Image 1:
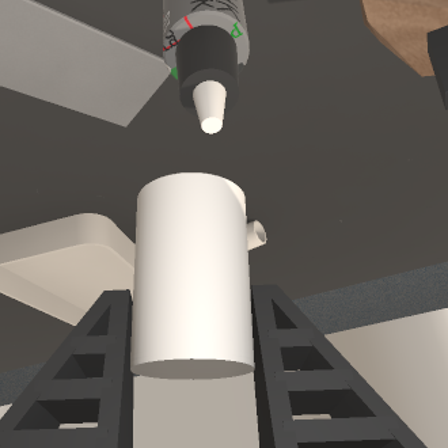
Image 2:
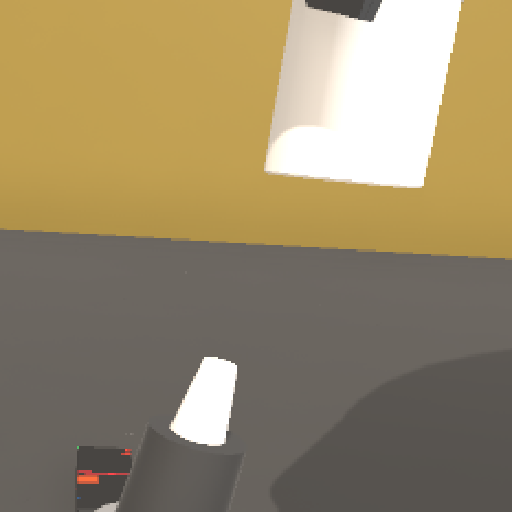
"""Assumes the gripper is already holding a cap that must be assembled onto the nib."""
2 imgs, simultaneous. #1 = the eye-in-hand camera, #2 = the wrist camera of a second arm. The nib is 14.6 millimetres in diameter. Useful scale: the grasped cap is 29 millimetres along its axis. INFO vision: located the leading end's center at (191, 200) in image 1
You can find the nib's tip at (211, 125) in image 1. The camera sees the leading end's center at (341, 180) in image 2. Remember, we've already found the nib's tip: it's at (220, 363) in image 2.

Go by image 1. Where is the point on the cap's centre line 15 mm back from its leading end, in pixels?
(191, 283)
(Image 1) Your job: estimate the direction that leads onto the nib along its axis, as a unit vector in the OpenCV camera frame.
[-0.03, -0.84, 0.54]
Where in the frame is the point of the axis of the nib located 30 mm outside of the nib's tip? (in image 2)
(301, 118)
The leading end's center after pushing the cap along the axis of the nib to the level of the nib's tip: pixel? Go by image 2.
(274, 373)
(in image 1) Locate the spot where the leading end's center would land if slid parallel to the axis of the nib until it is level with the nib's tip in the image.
(187, 105)
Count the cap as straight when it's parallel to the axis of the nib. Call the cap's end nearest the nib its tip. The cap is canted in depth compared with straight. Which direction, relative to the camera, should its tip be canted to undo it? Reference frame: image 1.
Away from the camera
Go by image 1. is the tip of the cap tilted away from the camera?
no
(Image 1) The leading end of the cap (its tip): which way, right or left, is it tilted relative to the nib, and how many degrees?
Right, 2.0°
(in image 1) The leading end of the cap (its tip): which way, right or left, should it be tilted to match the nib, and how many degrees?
Left, 2.0°
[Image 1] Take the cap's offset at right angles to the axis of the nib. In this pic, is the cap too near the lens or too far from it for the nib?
Too near
